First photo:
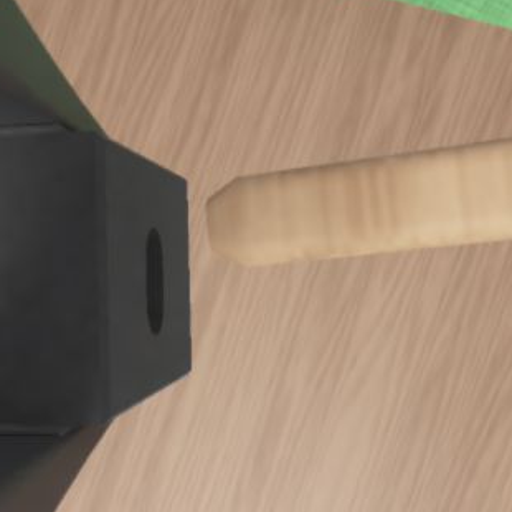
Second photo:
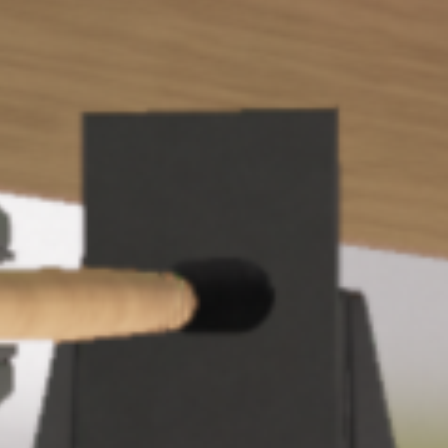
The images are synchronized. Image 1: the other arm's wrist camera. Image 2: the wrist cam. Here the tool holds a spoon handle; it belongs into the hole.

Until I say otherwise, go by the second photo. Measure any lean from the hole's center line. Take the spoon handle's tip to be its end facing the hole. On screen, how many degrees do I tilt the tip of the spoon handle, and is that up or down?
8°, down

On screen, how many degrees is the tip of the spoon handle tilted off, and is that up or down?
8°, up

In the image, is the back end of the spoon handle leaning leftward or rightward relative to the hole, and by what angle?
Leftward, 4°

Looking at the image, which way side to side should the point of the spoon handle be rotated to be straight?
Left

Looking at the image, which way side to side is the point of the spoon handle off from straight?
Right

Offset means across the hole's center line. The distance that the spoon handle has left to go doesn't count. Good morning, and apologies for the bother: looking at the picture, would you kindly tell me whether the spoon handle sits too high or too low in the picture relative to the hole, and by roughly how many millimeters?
Too low, by 1.7 mm

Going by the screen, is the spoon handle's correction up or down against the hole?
The correction is up on the screen.

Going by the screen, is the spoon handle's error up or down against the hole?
The error is down on the screen.

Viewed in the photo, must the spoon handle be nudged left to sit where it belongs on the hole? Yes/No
No
